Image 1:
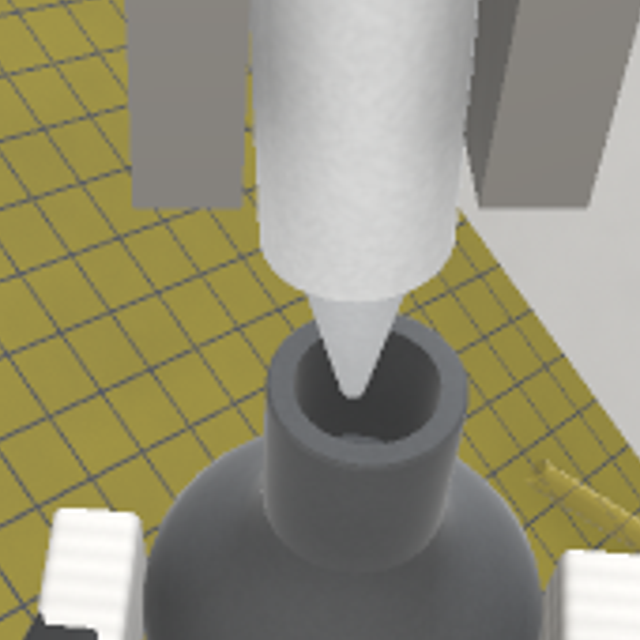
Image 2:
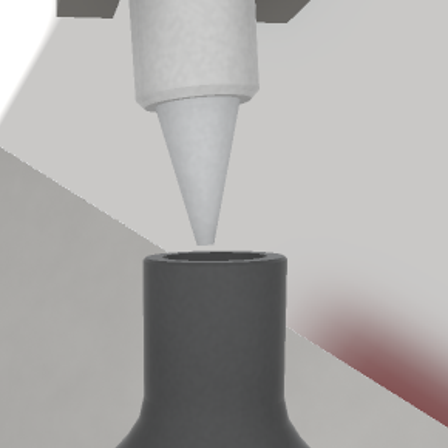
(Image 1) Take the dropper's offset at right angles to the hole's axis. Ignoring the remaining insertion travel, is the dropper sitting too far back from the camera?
No.
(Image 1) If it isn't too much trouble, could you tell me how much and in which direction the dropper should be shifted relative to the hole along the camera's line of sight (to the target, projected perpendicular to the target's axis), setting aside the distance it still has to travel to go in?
2 mm away from the camera
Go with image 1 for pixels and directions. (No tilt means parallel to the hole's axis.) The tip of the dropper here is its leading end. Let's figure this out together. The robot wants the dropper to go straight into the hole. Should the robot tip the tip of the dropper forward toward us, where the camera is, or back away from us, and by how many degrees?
Back away from us, 4 degrees.
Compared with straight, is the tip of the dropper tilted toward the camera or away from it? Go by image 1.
The tip is tilted 4° toward the camera.
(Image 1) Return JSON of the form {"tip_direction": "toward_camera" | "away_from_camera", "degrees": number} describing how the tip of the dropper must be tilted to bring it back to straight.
{"tip_direction": "away_from_camera", "degrees": 4}
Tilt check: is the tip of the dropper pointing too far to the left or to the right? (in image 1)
right
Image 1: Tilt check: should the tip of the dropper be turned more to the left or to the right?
left
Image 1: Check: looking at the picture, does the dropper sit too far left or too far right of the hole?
Too far left
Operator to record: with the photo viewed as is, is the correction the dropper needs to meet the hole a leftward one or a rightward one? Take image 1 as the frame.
Rightward
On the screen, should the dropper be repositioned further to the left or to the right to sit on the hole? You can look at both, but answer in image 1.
It should be repositioned further to the right.
